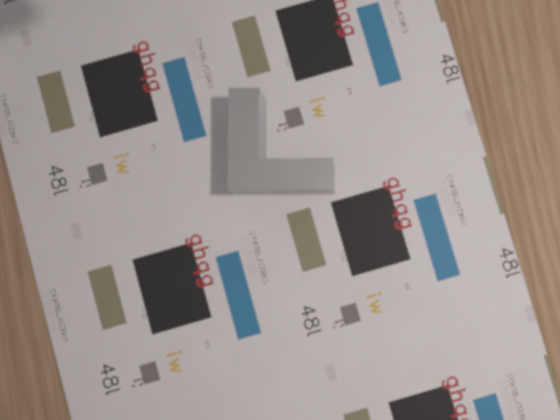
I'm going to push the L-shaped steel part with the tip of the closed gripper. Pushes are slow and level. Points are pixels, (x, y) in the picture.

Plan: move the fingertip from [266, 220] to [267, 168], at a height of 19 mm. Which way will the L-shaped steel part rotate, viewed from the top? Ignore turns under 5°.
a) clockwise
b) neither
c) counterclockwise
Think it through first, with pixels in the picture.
In the picture, it goes mostly up.
The center of mass is at [268, 157].
The push's line passes through the center of mass.
Pushing up, through the center of mass, slides it with almost no turn.
Answer: b
